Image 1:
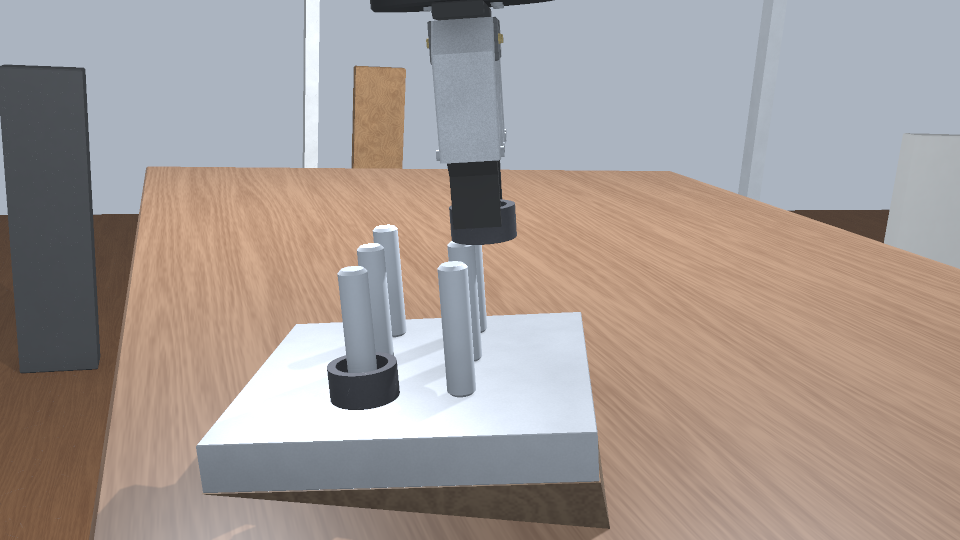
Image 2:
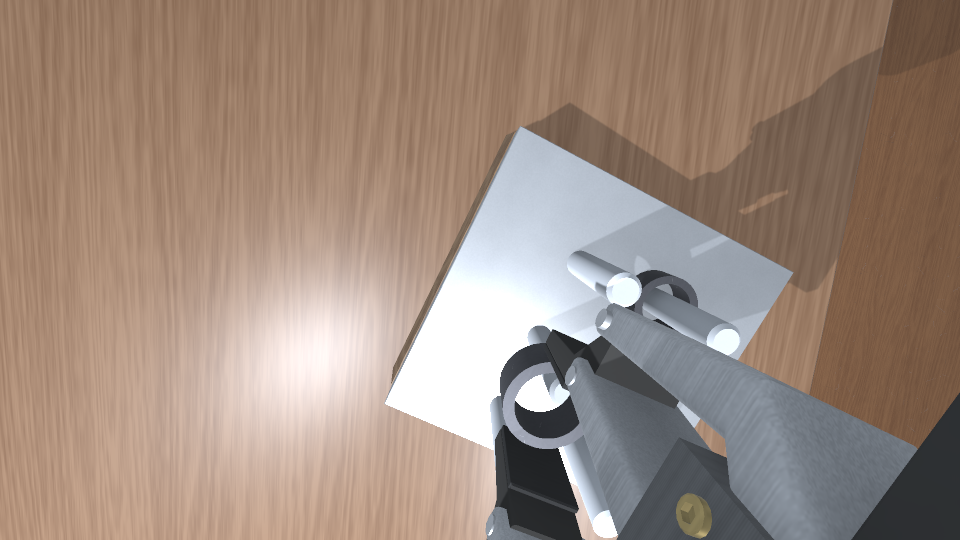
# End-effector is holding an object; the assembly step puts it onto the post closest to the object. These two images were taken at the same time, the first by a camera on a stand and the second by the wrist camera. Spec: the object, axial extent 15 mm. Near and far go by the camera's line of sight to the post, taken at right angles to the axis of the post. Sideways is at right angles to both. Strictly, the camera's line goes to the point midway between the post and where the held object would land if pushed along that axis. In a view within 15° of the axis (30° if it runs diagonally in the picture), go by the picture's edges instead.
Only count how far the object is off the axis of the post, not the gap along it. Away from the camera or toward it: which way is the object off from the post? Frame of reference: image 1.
toward
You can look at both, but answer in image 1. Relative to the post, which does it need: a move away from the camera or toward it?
away
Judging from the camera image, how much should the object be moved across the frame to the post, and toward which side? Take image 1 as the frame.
11 mm toward the left
